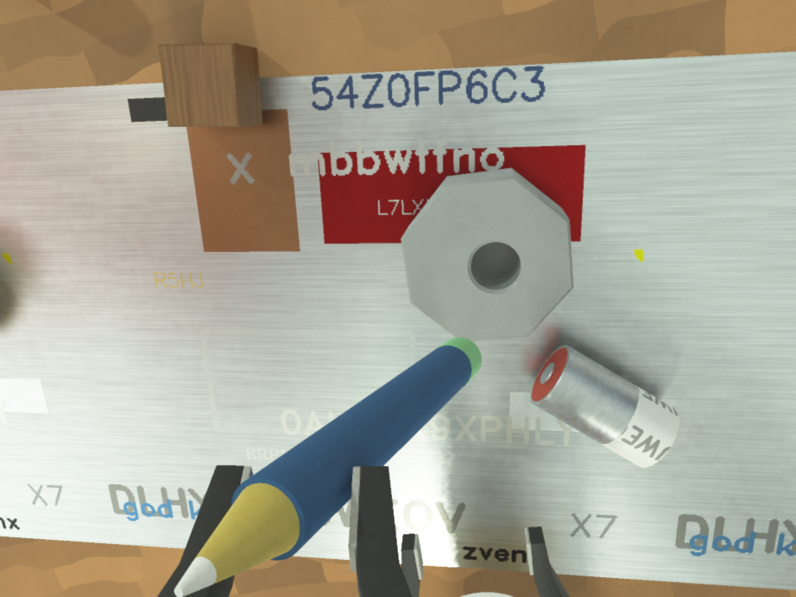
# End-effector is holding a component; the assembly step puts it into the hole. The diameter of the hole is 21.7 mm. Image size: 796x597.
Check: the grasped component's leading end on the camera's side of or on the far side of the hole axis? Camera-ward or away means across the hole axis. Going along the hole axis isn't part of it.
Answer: Far side
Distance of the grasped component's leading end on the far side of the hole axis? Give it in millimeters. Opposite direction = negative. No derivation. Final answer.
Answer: 13.0
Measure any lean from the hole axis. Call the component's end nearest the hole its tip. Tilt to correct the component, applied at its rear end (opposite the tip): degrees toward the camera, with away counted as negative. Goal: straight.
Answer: -9°
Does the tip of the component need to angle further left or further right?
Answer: Further left
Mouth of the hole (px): [495, 267]
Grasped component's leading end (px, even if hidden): [461, 357]
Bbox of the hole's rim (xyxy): [470, 242, 520, 290]
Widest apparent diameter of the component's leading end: 38 px
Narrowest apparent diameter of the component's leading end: 34 px
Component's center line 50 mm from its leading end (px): [407, 402]
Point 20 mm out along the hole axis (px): [496, 279]
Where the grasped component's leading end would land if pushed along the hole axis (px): [467, 294]
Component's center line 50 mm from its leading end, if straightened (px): [453, 434]
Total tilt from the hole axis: 17°
